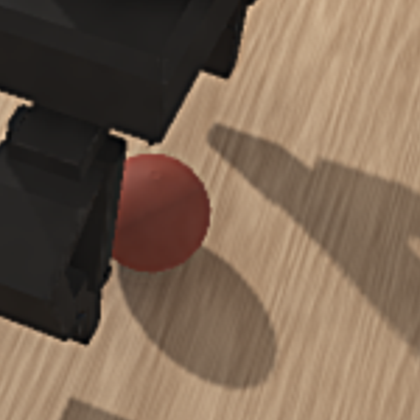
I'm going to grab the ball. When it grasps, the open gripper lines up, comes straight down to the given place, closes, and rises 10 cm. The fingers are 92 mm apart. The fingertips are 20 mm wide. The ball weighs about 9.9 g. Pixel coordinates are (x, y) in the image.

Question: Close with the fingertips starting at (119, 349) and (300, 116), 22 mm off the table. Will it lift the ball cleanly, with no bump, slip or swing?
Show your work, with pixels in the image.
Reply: Way in: clear.
The fingers overlap it by 7 mm from their tips.
They meet a corner or a slope.
That's too steep for friction to hold.
Answer: No
